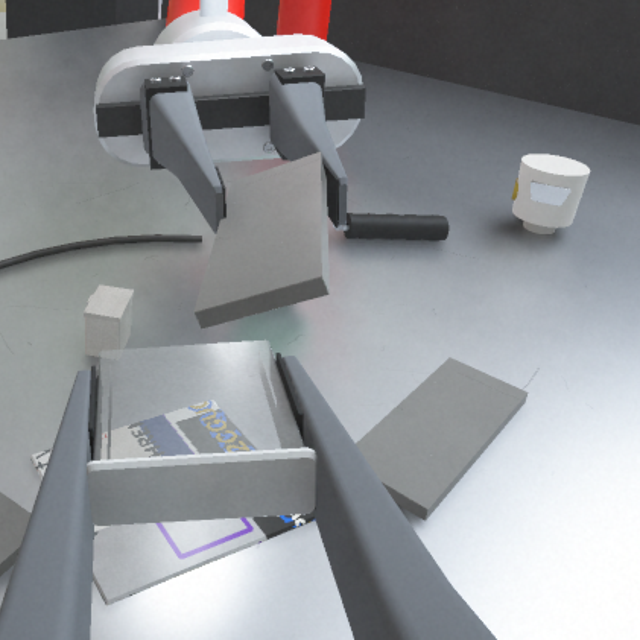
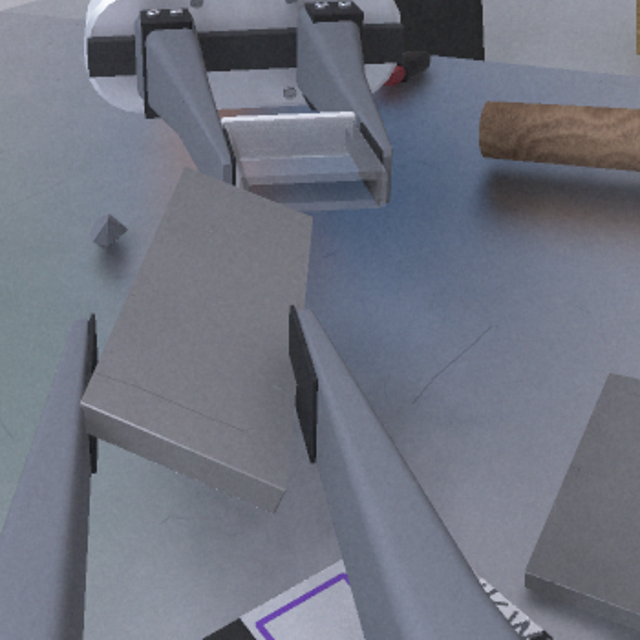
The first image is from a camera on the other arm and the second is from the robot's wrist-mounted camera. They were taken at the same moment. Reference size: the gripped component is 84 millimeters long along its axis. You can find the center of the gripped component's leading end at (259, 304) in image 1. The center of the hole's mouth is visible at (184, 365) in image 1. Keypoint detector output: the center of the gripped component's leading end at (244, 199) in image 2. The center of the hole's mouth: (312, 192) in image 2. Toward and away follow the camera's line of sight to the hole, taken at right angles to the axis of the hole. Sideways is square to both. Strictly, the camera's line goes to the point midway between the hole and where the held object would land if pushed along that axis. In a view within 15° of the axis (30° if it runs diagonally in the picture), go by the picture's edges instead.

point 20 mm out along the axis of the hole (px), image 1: (178, 317)
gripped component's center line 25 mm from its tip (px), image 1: (266, 254)
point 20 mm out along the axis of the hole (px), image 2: (330, 232)
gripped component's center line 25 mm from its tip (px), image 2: (230, 253)
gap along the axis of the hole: 1.37 cm
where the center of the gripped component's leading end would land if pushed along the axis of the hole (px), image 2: (237, 174)
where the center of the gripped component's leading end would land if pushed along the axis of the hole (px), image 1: (270, 336)
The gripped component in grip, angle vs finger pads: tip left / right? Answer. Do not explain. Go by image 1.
left
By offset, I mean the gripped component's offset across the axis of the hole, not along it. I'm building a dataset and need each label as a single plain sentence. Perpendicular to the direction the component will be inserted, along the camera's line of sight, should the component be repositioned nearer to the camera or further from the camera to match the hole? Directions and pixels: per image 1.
It should be repositioned further from the camera.
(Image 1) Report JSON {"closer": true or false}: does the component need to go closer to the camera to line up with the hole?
{"closer": false}
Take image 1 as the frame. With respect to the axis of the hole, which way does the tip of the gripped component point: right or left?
left
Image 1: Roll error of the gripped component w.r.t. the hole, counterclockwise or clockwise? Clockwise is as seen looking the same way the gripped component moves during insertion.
clockwise
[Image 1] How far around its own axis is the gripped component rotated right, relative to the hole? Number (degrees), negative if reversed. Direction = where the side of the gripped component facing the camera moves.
-21
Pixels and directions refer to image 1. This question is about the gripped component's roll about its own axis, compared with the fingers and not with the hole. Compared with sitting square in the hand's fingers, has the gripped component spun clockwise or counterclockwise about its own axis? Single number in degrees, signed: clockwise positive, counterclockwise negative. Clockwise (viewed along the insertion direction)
+21
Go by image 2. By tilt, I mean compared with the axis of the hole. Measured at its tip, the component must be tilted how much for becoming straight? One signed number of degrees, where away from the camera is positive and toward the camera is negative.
-5°
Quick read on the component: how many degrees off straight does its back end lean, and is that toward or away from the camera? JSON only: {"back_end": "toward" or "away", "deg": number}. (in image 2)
{"back_end": "toward", "deg": 5}
